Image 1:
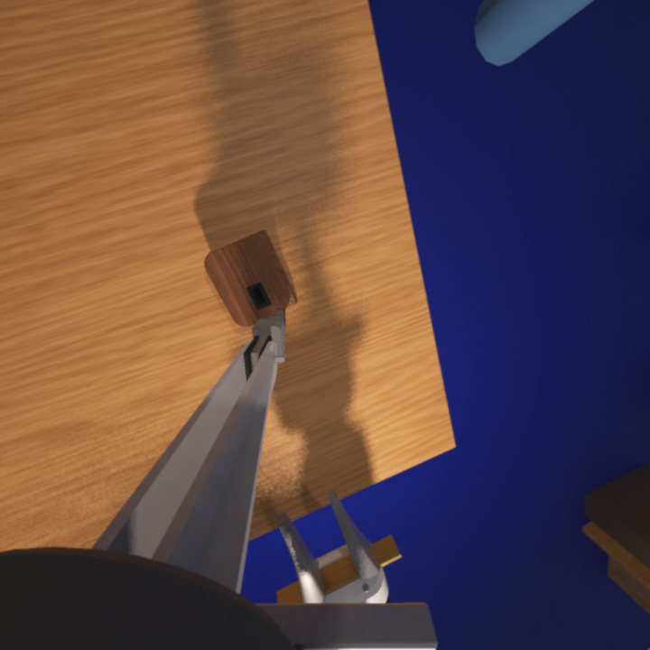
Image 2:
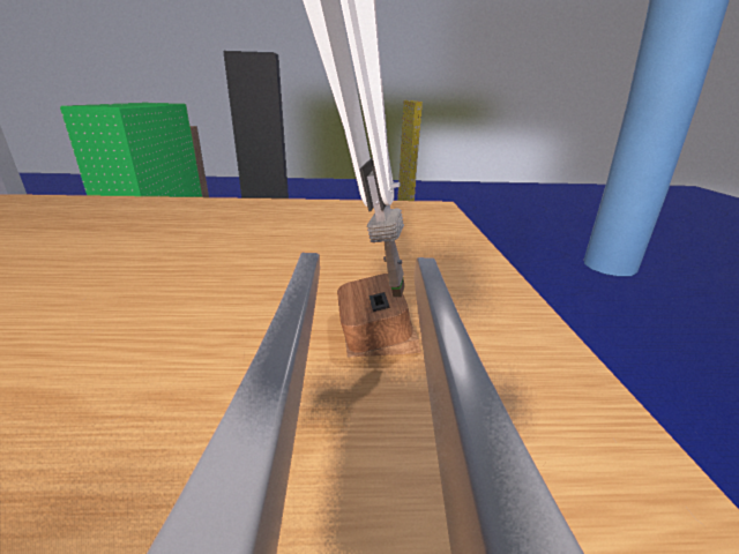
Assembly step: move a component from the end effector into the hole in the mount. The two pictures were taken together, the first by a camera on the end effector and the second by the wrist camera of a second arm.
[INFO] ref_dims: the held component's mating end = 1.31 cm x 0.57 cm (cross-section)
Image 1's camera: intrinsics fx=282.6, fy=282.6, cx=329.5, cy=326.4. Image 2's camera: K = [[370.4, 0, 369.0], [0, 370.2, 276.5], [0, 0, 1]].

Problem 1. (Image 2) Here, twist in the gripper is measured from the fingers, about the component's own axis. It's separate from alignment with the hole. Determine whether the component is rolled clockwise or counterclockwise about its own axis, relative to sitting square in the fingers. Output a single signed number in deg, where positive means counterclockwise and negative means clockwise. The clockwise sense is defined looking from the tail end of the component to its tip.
0
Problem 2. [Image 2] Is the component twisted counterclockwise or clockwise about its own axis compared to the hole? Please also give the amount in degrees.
clockwise, 22°
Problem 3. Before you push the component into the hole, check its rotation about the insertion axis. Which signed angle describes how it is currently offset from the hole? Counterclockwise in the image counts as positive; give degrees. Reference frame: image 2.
-22°
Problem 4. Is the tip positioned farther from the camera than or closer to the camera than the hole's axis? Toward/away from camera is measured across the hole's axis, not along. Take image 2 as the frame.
closer
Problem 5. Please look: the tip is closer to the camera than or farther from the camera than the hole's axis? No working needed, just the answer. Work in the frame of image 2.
closer
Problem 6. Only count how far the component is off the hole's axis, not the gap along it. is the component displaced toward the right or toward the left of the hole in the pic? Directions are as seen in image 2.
toward the right
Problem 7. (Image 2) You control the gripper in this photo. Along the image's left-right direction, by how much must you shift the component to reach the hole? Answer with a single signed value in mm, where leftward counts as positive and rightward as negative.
+15.0 mm
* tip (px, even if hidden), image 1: [281, 316]
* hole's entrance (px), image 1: [258, 296]
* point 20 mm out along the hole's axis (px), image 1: [252, 303]
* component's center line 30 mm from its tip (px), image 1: [274, 331]
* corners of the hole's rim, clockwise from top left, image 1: [251, 290], [258, 287], [266, 302], [259, 305]
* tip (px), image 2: [399, 291]
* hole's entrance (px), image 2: [378, 300]
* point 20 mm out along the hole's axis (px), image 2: [373, 276]
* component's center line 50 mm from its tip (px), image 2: [385, 221]
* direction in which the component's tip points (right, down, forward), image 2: [0.21, 0.86, 0.46]
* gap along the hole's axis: 14.0 mm
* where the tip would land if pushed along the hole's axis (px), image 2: [402, 309]
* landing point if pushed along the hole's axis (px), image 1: [284, 311]
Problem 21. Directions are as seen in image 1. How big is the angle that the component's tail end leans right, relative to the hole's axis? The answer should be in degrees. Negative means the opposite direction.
0
